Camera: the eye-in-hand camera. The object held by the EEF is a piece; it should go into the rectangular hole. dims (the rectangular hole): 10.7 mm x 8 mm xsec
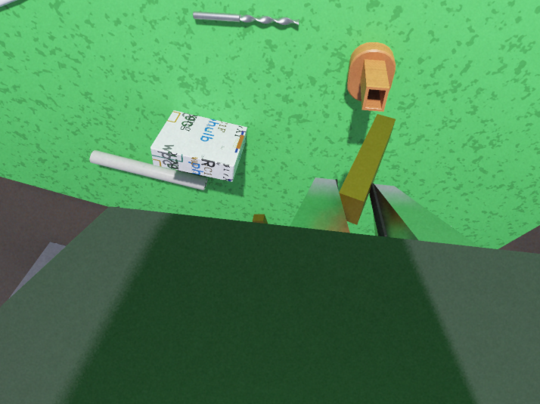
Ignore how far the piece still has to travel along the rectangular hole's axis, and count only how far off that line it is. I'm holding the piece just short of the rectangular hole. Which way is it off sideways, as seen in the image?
Right.

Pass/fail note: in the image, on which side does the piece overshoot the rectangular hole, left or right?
Right

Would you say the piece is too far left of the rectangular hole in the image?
No

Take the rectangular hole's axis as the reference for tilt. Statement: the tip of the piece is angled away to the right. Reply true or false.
true

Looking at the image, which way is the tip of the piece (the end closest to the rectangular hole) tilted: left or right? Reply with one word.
right

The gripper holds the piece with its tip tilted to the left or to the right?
The tip is tilted to the right.

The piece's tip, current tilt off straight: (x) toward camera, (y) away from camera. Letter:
y

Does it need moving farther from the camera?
Yes.

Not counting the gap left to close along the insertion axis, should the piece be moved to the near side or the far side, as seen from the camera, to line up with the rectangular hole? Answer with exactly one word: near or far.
far
